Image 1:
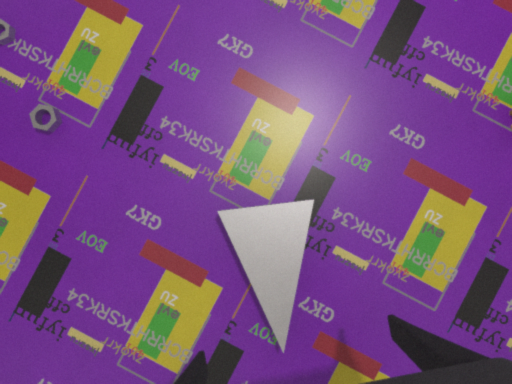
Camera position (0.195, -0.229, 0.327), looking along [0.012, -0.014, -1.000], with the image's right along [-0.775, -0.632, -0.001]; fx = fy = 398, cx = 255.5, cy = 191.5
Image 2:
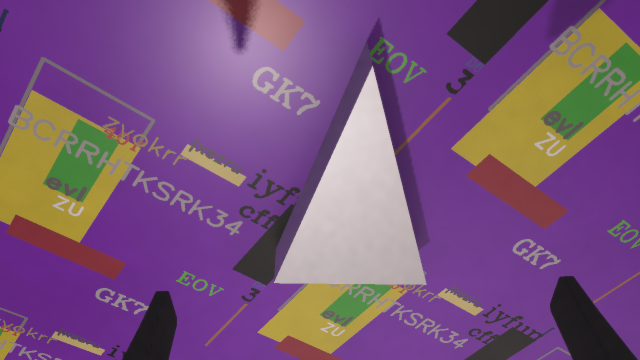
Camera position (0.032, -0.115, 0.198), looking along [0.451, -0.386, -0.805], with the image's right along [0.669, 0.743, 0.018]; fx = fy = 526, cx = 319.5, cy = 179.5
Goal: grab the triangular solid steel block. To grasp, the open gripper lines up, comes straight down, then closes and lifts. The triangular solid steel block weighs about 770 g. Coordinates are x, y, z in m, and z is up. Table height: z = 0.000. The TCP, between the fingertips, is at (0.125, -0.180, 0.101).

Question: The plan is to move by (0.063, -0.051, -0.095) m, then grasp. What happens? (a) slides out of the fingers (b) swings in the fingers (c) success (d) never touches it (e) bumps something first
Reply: a
